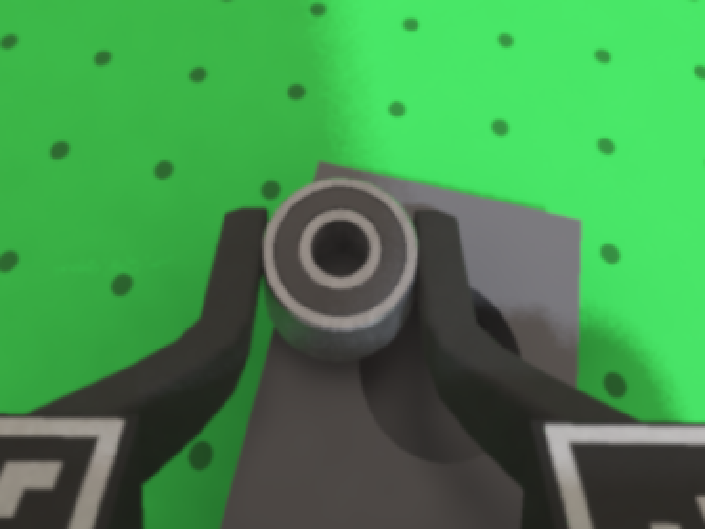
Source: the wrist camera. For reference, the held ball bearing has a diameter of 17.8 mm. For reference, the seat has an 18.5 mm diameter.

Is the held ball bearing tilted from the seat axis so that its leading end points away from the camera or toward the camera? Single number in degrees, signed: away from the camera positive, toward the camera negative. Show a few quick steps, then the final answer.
If it were straight, the held ball bearing would be seen about 19° from end-on
It's seen about 26° from end-on
Its back end leans 26 - 19 = 7° away from the camera, so its leading end points toward the camera
Answer: -7

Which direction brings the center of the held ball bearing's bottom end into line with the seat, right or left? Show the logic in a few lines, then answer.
Leading end at (338, 280), seat at (440, 364)
Gap along the axis ≈ 1.3 mm
Pushed straight in, it lands at (338, 284)
Its miss has a component of 113.4 px left
Scale that way ≈ 8.67 px/mm
Offset = 113.4 / 8.67 = 13.1 mm
Answer: Right

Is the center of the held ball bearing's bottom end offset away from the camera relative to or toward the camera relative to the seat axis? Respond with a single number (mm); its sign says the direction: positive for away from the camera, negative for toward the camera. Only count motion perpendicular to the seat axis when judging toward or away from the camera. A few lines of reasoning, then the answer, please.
Leading end at (338, 280), seat at (440, 364)
Gap along the axis ≈ 1.3 mm
Pushed straight in, it lands at (338, 284)
Its miss has a component of 56.3 px away from the camera
Scale that way ≈ 9.35 px/mm
Offset = 56.3 / 9.35 = 6.0 mm
Answer: 6.0
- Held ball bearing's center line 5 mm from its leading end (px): (339, 259)
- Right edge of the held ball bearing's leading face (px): (412, 296)
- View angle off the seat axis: 16°
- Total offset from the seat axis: 14.4 mm
